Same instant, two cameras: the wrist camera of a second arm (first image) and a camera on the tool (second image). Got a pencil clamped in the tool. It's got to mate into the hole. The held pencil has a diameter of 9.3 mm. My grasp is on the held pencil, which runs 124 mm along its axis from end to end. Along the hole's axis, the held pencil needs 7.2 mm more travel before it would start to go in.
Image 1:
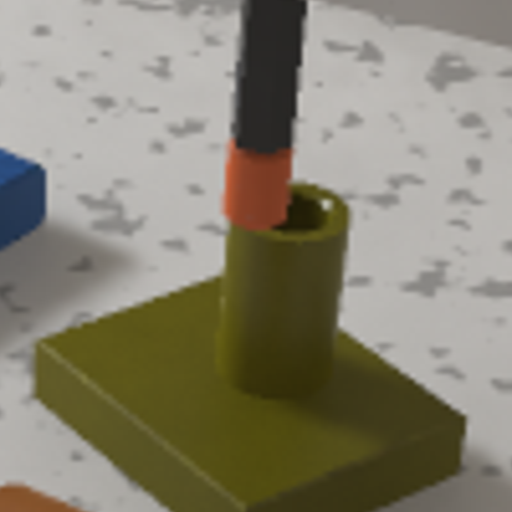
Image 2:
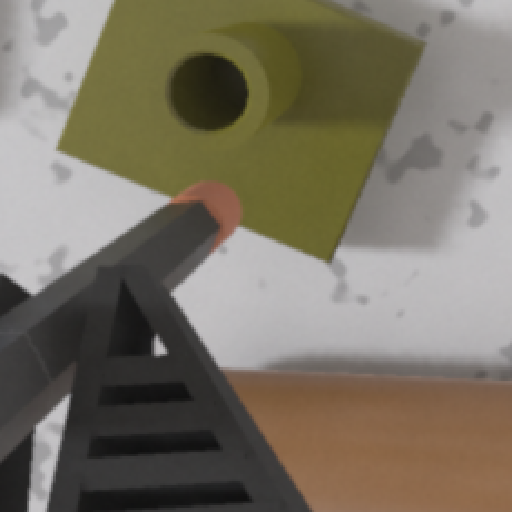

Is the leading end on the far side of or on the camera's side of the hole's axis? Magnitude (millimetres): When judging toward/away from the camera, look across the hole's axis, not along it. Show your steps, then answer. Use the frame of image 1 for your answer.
Image 1: leading end at (254, 218), hole at (290, 210)
Image 2: leading end at (212, 210), hole at (208, 93)
Let g be the gap along the axis, d the offset away from image 1's camera, and s the offset to the right in image 1
s ≈ -5.2 mm
In image 1 it looks -1.6 mm out along the axis: 0.87 g + 0.49 d = -1.6
In image 2 it looks 15.9 mm across the axis (down is positive): -1.0 d + 0.02 s = 15.9
Solving: g = 7.2 mm, d = -16.0 mm
=> Camera's side, 16.0 mm

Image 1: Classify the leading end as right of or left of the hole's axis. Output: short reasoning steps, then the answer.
Leading end at (254, 218), hole at (290, 210)
Gap along the axis ≈ 7.2 mm
Pushed straight in, it lands at (250, 261)
Its miss has a component of 34.9 px left
Scale that way ≈ 6.72 px/mm
Offset = 34.9 / 6.72 = 5.2 mm
=> Left

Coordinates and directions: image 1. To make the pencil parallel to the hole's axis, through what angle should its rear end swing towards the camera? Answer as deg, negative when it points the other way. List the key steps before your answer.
Leading end at (254, 218)
30 mm back along its center line: (272, 22)
If it were straight, that would be at (271, 24)
The difference has a component of 1.9 px away from the camera
At about 3.18 px/mm, that's 1.9 / 3.18 = 0.6 mm
Its rear end leans asin(0.6 / 30) = 1° that way, so its leading end points towards the camera
=> 1
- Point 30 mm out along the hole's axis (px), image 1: (309, 26)
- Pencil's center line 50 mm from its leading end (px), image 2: (78, 320)
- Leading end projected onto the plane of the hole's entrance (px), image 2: (224, 199)

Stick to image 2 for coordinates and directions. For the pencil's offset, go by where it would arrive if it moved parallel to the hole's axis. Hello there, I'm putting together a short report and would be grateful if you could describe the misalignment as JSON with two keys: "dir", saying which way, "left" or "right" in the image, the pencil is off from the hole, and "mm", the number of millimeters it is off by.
{"dir": "right", "mm": 1.7}

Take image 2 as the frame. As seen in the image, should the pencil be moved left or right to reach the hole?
Left

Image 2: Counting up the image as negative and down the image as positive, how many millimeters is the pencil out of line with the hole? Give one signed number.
+16.7 mm

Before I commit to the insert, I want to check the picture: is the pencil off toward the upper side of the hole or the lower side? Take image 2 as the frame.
It's off toward the lower side in the picture.
